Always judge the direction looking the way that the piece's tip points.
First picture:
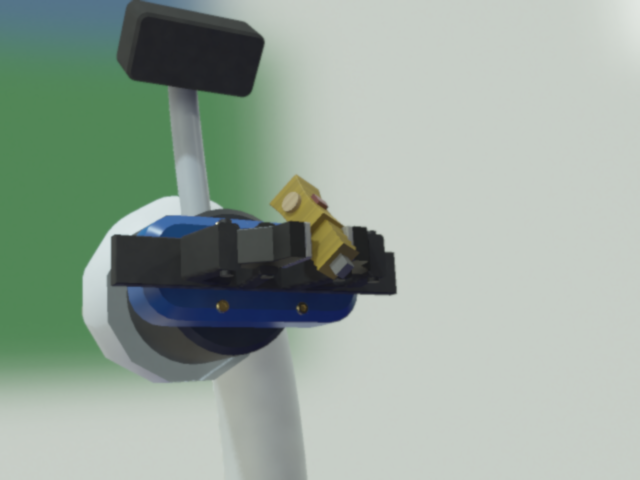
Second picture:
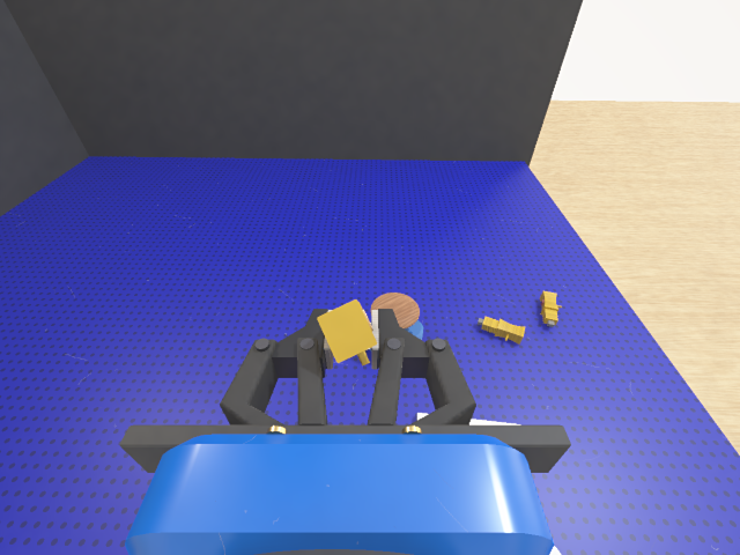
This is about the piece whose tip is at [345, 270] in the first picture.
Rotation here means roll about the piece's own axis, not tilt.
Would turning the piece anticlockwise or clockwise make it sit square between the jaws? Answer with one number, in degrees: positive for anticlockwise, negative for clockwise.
-25.2
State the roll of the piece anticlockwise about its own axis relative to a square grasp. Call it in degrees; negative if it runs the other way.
25.2
